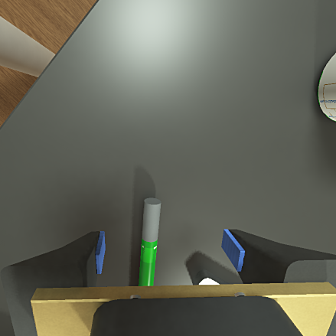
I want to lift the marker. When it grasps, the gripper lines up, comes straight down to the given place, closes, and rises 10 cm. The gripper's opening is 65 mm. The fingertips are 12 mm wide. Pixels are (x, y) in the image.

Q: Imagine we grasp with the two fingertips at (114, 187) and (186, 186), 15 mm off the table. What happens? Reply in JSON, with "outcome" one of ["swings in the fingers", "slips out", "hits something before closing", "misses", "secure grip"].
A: {"outcome": "misses"}
